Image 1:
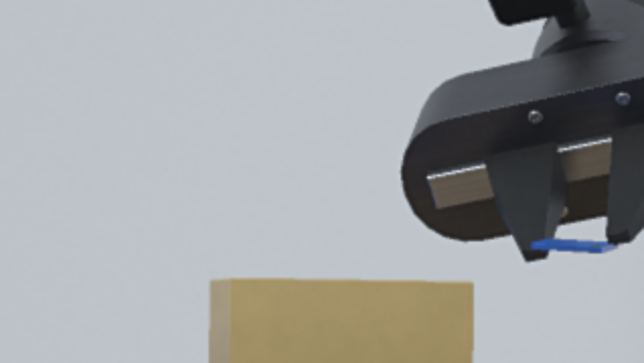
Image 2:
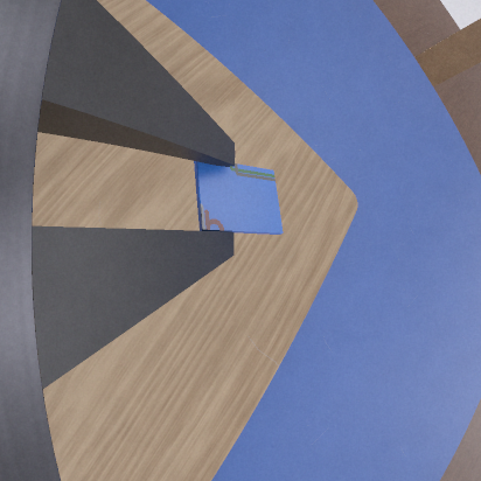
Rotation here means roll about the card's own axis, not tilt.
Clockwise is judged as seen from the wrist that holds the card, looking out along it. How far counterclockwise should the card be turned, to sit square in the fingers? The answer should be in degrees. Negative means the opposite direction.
-14
